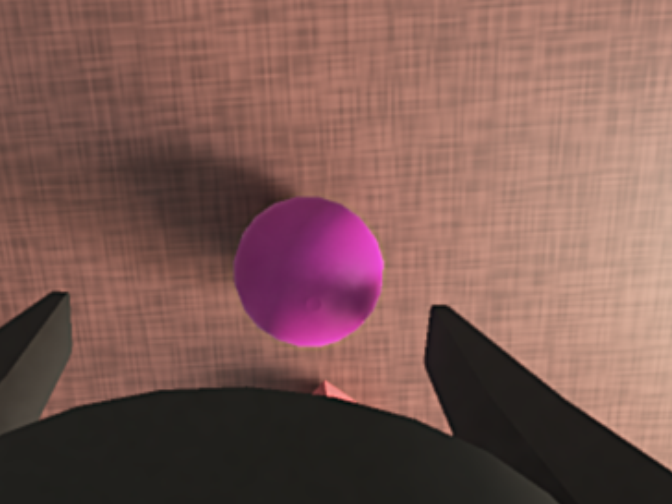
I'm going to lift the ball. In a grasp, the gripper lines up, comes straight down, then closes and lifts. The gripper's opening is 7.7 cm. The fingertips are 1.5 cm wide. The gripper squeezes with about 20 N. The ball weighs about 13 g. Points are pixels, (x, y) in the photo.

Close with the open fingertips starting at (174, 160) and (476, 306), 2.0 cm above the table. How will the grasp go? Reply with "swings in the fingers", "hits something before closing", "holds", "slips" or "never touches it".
holds
